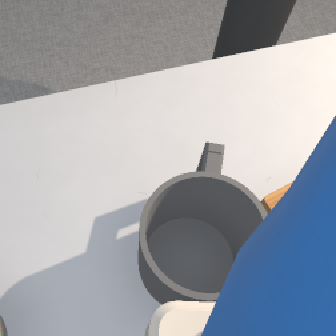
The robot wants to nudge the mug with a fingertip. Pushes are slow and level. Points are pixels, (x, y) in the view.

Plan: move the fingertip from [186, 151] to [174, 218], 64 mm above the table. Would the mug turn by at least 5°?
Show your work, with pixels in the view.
In the view, it goes mostly down.
The center of mass is at [195, 241]. Projected to the push's height, it's at [203, 227].
The push's line passes left of the center of mass.
Pushing down, left of the center of mass, turns it counterclockwise.
Answer: Yes
